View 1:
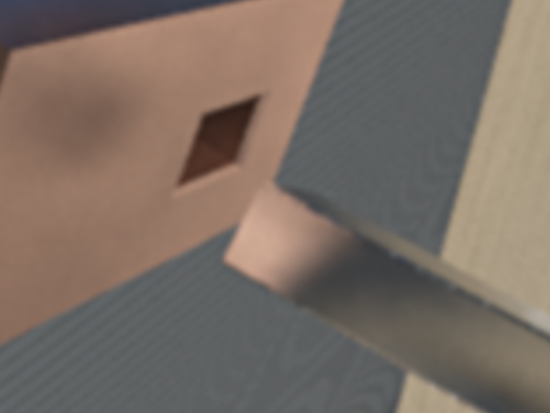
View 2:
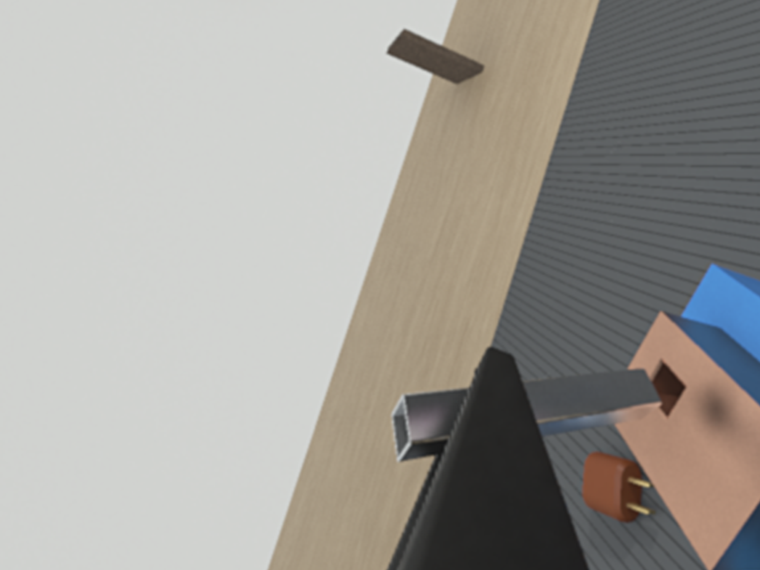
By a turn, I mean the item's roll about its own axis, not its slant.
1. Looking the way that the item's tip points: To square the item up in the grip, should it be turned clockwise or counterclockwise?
counterclockwise
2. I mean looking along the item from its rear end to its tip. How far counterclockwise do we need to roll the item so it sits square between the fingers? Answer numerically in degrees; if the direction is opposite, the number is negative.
22
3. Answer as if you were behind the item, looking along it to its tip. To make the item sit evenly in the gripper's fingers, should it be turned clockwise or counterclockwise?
counterclockwise
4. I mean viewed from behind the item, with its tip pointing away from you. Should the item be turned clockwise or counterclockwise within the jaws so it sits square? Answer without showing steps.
counterclockwise
